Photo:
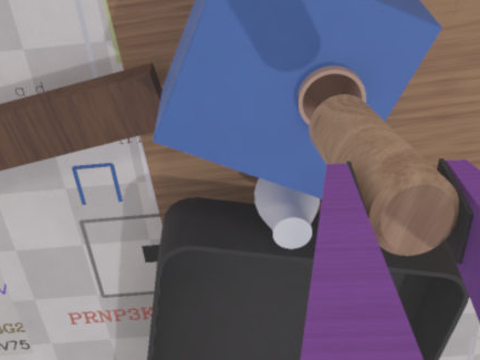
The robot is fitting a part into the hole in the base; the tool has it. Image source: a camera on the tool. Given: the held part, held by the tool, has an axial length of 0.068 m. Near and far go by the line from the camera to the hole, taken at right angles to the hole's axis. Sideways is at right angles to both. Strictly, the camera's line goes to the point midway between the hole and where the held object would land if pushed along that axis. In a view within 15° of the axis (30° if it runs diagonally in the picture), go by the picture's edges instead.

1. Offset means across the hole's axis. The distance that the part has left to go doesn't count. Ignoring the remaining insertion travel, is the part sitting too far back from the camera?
No.
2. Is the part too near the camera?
Yes
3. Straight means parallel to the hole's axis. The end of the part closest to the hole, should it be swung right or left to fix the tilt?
It should be swung right.
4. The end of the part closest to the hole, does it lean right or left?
It leans left.
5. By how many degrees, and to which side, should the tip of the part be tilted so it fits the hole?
8° to the right
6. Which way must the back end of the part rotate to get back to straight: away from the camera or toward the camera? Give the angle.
Away from the camera, 8°
